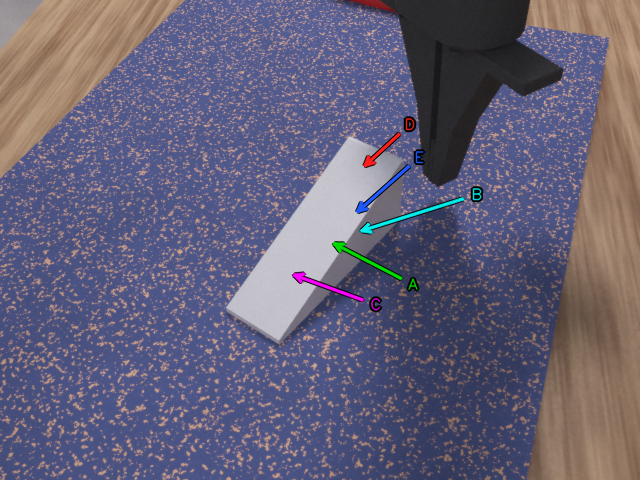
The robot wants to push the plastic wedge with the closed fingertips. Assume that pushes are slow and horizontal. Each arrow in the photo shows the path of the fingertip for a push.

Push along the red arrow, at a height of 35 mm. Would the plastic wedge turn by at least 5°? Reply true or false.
false
